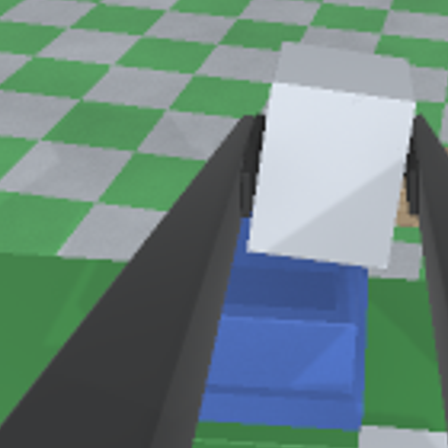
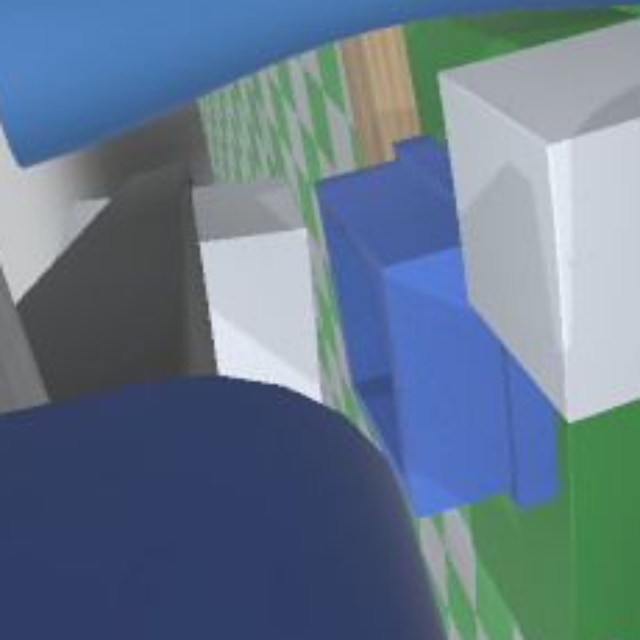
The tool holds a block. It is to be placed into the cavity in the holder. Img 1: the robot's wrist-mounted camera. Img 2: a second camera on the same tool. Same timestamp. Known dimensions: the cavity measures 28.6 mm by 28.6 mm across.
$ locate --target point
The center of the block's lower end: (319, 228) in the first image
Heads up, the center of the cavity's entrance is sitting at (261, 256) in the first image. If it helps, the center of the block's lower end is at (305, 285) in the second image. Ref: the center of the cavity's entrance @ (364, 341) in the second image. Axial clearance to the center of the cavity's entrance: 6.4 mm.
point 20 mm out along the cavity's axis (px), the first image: (265, 155)
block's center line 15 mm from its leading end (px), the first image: (332, 149)
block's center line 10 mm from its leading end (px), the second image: (229, 295)
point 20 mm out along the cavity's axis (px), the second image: (219, 378)
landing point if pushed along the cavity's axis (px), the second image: (352, 273)
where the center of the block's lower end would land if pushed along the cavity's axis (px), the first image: (317, 259)

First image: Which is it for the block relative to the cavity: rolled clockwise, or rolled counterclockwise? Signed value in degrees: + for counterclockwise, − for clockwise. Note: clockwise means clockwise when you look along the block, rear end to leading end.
+2

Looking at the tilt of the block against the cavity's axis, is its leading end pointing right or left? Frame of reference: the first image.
left

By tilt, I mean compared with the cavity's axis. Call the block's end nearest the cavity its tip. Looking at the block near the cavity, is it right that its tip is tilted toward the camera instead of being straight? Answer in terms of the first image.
Yes

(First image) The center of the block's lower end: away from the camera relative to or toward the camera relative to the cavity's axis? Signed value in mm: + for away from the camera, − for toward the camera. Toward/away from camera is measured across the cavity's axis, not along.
-1

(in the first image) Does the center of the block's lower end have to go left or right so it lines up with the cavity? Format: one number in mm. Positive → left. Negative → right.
+10

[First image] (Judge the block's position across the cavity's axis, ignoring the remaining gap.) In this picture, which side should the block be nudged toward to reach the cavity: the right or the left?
It should be nudged toward the left.
